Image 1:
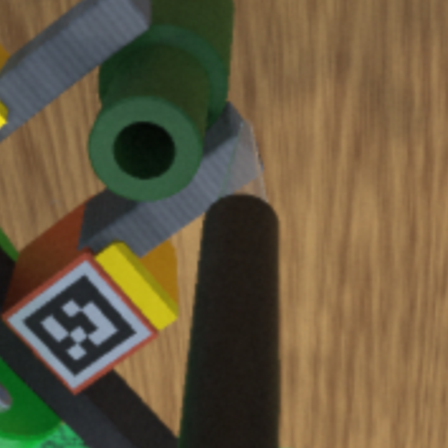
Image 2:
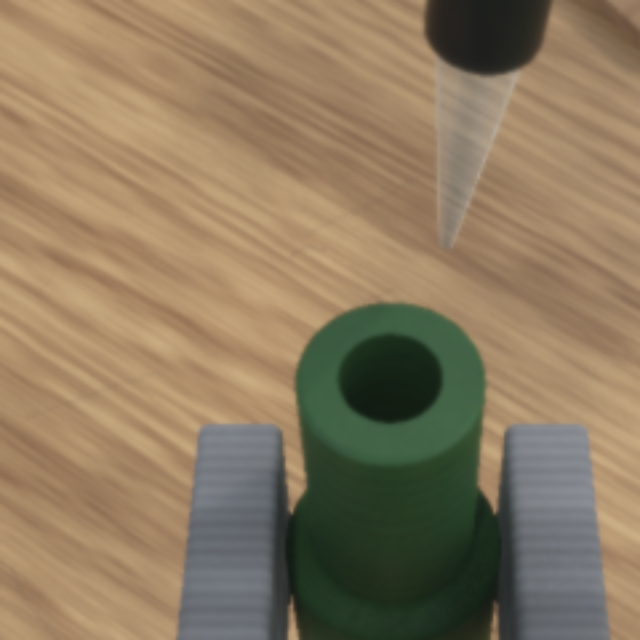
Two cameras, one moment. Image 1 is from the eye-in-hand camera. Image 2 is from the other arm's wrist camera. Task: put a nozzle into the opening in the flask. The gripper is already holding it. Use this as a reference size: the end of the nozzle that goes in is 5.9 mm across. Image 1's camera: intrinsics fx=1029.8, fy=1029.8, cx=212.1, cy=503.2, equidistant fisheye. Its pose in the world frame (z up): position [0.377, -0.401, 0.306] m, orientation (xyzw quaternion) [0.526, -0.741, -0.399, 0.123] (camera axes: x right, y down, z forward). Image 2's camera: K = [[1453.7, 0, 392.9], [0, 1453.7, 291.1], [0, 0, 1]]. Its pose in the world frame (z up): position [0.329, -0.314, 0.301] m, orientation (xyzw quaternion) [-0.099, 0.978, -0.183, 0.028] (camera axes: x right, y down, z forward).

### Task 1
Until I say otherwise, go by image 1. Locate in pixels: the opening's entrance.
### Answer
(144, 150)

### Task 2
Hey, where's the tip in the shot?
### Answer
(246, 123)

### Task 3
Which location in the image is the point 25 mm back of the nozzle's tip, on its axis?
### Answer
(240, 229)

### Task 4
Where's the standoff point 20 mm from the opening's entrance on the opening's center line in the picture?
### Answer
(125, 217)

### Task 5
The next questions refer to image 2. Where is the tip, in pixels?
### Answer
(445, 242)

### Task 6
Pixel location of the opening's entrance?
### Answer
(390, 377)

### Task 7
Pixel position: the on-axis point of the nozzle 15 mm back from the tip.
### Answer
(467, 122)

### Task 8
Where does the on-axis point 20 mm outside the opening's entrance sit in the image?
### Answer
(387, 204)

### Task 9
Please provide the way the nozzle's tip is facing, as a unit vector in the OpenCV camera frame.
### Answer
[-0.07, 0.52, 0.85]

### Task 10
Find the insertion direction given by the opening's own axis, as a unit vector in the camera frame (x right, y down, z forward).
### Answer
[0.01, 0.58, 0.82]

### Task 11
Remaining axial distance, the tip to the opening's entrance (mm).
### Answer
0.3 mm

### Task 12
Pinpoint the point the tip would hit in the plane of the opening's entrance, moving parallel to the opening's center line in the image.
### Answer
(445, 244)

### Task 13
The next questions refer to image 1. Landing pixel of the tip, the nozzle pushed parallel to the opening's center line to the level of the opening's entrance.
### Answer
(246, 123)

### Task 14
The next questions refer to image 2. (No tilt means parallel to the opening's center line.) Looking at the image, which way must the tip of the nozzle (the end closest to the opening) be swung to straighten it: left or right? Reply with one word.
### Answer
right

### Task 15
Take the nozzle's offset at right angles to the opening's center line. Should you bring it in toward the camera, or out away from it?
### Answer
In toward the camera

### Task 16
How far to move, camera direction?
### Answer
12.1 mm toward the camera.

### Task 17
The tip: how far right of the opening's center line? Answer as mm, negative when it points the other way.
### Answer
4.0

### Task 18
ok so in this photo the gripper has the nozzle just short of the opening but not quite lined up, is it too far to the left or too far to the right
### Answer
too far to the right

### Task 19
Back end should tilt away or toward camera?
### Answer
away

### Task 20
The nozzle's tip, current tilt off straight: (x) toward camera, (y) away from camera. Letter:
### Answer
y

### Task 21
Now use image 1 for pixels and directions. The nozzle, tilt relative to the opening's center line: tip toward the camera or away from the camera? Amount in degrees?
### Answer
6° toward
